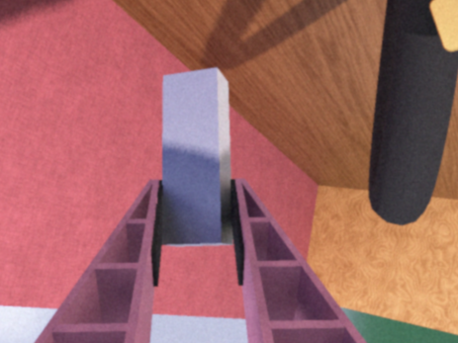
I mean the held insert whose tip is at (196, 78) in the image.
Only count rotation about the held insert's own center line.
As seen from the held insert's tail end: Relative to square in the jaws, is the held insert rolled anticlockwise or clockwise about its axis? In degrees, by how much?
19 degrees anticlockwise
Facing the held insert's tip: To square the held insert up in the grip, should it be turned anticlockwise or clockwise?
anticlockwise
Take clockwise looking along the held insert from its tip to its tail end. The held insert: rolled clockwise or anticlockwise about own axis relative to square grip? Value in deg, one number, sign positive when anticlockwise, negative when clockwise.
-19
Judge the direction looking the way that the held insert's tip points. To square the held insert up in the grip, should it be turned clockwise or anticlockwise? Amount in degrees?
19 degrees clockwise
